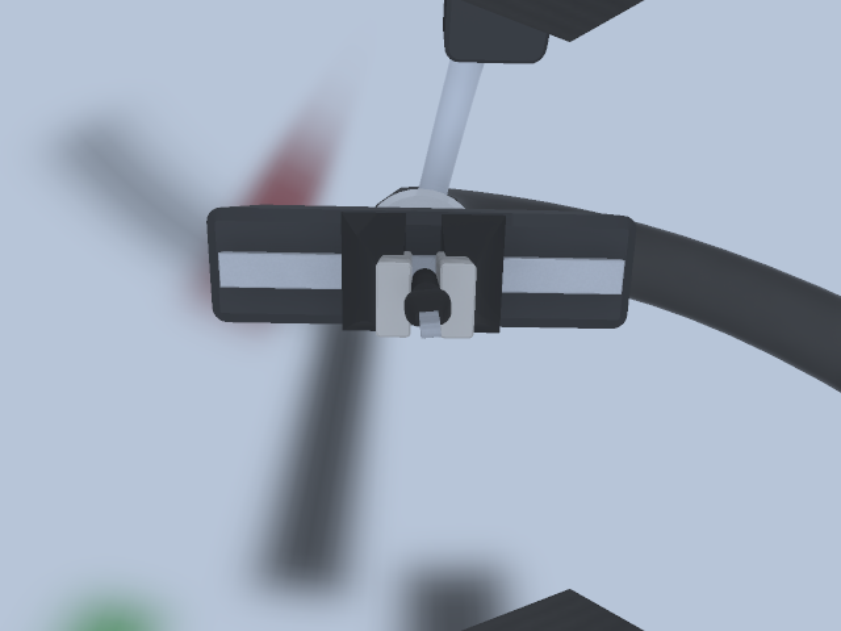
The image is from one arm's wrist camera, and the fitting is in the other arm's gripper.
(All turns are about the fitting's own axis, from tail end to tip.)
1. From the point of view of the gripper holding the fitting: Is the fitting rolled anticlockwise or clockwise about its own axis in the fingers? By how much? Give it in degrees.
6° clockwise

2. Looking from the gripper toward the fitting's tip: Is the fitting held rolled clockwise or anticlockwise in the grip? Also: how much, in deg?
6° clockwise
